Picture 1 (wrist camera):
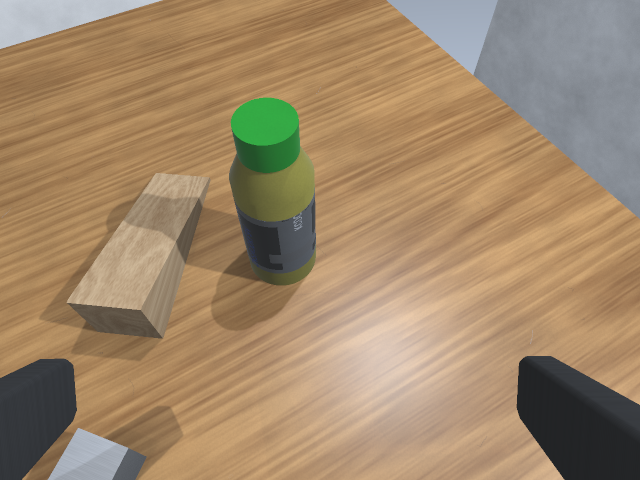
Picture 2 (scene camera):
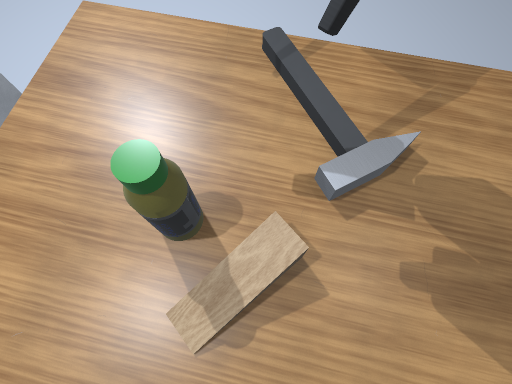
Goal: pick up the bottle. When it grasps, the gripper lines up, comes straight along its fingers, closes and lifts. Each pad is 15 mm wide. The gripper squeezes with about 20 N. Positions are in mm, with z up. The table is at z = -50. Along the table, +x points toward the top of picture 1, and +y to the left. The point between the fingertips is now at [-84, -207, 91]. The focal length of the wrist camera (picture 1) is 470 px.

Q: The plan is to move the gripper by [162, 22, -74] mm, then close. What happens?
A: It's held firmly, and lifts cleanly.

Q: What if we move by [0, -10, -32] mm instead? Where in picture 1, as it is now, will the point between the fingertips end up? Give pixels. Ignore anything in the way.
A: [338, 418]
